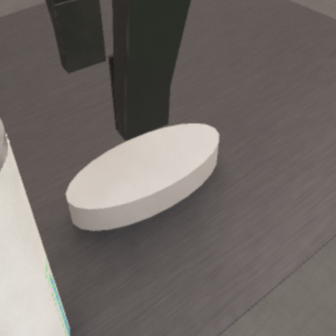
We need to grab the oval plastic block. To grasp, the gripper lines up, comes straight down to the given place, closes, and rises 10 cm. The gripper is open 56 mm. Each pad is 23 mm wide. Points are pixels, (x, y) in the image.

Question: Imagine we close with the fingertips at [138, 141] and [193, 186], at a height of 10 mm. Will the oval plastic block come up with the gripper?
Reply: Yes
